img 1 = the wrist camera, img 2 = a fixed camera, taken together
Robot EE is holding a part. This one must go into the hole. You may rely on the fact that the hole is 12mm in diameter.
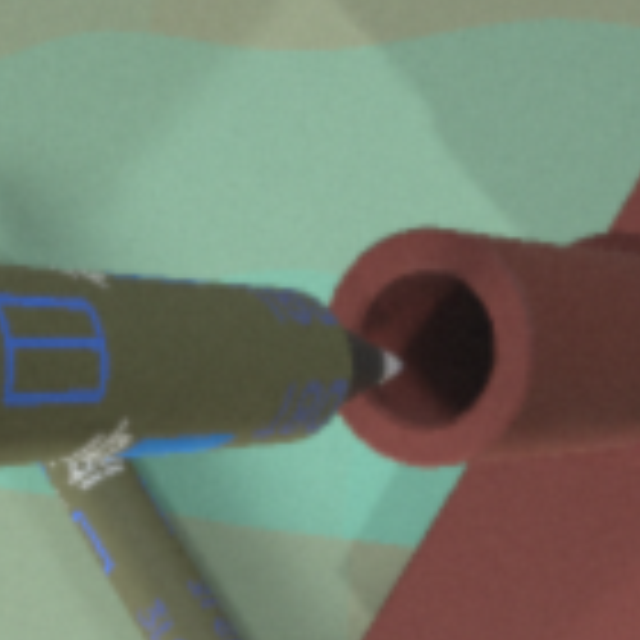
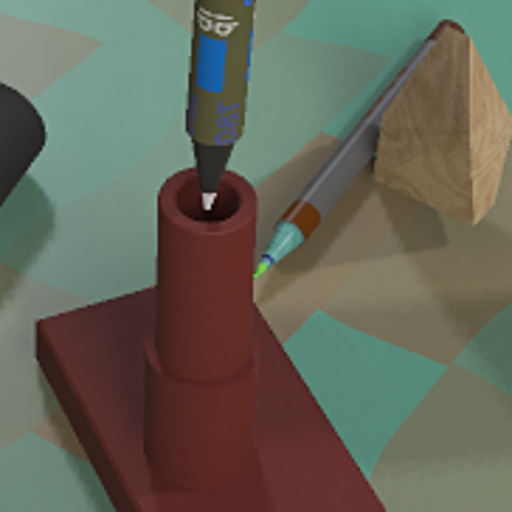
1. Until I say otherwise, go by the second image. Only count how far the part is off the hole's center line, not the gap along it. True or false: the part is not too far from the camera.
True
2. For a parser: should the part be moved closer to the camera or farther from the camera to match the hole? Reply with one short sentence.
It should be moved farther from the camera.
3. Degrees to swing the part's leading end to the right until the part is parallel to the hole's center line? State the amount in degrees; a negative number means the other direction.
2
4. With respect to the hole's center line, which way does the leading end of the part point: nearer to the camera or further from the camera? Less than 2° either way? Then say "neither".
nearer
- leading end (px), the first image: (393, 365)
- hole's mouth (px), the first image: (423, 347)
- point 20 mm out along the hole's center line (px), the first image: (289, 345)
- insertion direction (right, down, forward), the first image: [0.46, 0.00, 0.89]
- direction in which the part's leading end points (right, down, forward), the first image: [0.39, 0.00, 0.92]
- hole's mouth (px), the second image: (207, 198)
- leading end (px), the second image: (207, 208)
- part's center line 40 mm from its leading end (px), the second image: (222, 37)
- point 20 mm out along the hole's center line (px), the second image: (210, 119)
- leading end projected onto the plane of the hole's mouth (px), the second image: (207, 209)
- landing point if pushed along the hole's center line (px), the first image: (394, 365)
